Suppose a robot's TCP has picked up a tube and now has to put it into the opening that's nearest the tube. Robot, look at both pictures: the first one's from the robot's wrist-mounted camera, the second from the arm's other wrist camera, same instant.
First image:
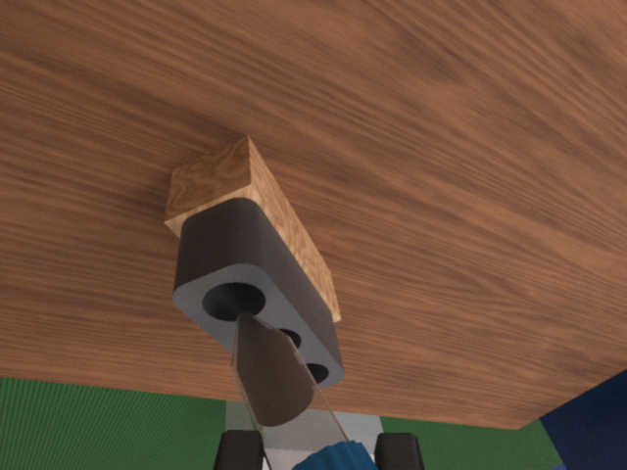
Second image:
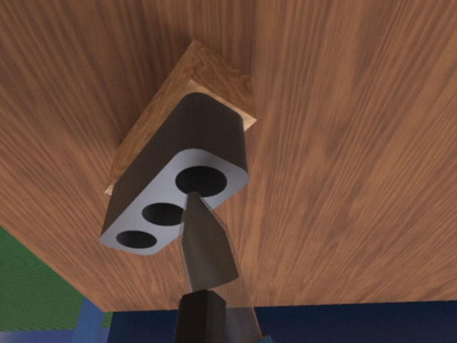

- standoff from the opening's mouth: 1.9 mm
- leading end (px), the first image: (244, 317)
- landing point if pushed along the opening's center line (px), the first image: (244, 313)
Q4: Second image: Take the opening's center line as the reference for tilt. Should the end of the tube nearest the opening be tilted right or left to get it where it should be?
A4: right
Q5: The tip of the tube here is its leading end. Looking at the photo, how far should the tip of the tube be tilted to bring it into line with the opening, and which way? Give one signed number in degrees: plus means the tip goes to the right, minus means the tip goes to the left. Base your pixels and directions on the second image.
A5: 16°
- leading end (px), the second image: (192, 194)
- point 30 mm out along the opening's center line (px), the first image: (235, 387)
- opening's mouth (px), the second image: (201, 182)
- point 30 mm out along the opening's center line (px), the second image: (198, 252)
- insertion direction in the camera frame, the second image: [-0.03, -0.77, 0.64]
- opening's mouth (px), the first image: (234, 302)
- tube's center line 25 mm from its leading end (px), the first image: (270, 373)
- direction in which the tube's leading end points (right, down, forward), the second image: [-0.29, -0.85, 0.44]
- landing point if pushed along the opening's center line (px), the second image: (192, 190)
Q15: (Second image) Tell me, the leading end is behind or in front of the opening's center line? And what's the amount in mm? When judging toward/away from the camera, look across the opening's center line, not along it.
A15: 5.7 mm behind
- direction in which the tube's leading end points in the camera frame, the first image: [-0.44, -0.52, 0.73]
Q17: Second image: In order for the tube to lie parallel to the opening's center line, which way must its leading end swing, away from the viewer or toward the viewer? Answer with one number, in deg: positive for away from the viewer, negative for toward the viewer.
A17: 10
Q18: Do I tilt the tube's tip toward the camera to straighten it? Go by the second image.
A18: No.
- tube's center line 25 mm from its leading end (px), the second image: (207, 252)
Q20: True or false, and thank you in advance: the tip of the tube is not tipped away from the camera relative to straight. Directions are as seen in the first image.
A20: False
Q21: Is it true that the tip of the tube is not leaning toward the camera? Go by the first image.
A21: Yes
